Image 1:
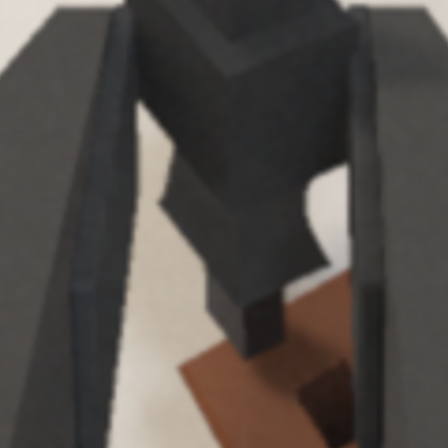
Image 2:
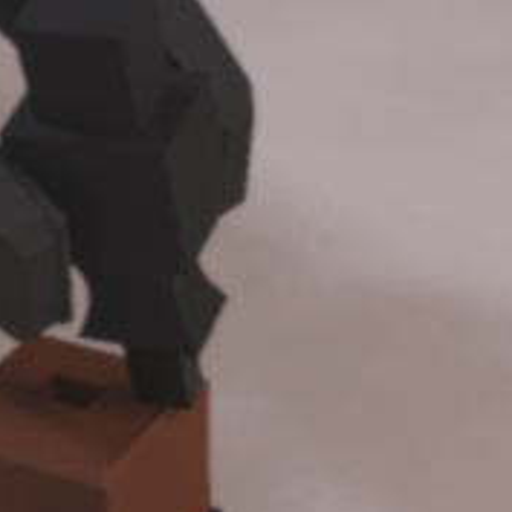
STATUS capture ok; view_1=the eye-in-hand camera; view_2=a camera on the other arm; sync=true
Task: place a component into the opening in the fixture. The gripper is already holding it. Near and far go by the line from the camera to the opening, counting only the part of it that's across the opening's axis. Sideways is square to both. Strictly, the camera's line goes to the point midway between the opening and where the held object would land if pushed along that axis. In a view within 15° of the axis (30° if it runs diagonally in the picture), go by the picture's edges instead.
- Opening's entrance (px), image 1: (338, 405)
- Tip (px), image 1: (245, 328)
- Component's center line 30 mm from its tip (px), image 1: (240, 75)
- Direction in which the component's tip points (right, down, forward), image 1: [0.00, 0.78, 0.63]
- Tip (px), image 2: (170, 393)
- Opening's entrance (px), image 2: (68, 390)
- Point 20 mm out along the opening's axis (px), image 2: (56, 229)
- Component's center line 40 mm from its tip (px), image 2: (102, 96)
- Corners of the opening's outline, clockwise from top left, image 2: (28, 393), (51, 371), (108, 387), (86, 409)
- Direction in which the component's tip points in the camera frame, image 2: [0.18, 0.62, 0.76]
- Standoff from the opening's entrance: 0.8 mm
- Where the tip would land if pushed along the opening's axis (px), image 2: (170, 399)
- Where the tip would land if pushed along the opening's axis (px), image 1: (247, 333)
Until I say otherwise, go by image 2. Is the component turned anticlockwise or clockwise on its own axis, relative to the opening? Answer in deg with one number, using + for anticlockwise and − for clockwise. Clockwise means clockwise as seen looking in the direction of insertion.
6
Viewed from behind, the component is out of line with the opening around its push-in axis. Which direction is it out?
Counterclockwise
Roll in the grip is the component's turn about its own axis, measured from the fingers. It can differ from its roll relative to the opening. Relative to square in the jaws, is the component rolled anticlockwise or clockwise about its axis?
Anticlockwise
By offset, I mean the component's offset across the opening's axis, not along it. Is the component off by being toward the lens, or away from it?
Toward the lens, 2.9 mm.
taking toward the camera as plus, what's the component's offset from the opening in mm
+2.9 mm
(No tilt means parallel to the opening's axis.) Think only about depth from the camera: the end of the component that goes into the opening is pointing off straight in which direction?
Away from the camera
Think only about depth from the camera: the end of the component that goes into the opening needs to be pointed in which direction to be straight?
Toward the camera
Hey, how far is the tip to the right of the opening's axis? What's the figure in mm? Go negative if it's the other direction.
11.4
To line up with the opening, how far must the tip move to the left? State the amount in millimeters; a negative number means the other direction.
11.4
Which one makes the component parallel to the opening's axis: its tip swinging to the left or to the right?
Left
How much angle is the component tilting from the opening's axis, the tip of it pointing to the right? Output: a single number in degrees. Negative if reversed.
9
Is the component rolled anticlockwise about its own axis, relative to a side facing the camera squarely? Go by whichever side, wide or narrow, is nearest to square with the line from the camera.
No
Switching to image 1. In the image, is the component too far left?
Yes
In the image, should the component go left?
No
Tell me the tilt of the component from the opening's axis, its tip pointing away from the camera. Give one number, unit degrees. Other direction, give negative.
-1
